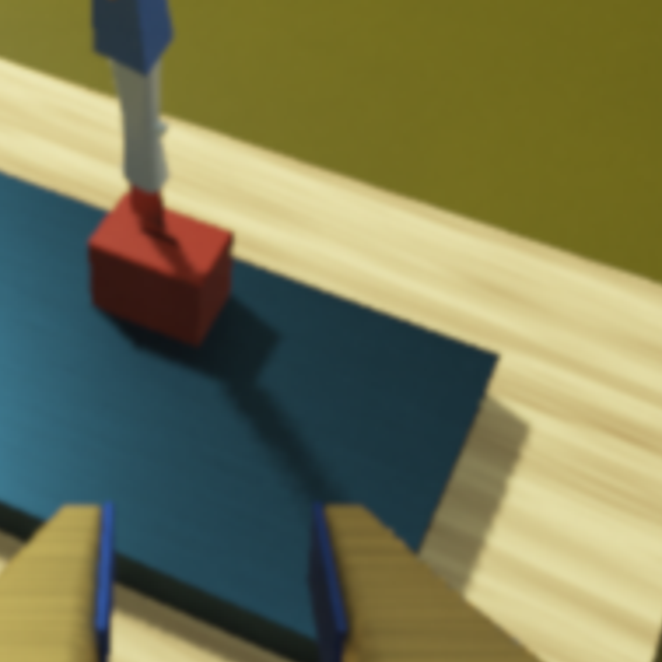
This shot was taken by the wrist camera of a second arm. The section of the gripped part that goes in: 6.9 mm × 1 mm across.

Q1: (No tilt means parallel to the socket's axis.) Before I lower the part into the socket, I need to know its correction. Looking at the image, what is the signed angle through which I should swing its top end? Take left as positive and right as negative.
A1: -3°

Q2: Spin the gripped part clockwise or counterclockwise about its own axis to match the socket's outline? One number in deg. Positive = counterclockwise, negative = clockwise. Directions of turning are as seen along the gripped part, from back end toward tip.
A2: 5

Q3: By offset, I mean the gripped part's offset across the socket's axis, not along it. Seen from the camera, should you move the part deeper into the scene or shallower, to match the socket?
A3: Shallower

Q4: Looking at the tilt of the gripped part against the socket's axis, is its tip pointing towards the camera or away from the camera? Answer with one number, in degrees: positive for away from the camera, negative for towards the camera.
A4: 15
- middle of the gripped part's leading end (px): [150, 219]
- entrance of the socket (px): [161, 236]
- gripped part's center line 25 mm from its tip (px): [142, 138]
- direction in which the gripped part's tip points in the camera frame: [0.04, 0.34, 0.94]
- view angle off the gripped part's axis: 29°
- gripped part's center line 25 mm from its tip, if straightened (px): [150, 106]
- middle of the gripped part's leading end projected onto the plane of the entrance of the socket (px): [150, 222]
